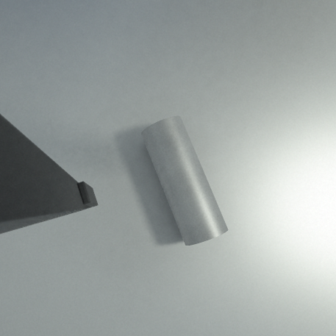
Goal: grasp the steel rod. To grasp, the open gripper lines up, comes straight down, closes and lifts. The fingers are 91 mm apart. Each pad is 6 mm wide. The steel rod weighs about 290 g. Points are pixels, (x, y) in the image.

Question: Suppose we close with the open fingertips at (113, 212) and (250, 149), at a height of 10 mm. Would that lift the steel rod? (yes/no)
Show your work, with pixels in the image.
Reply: Way in: clear.
The fingers overlap it by 16 mm from their tips.
Width at the pads: 25 mm
Once gripped, the pads press on it head-on.
Weight: about 290 g
Center of mass: (183, 180), 0 mm horizontally from the middle of where it's gripped
The pads can hold that.
Answer: yes
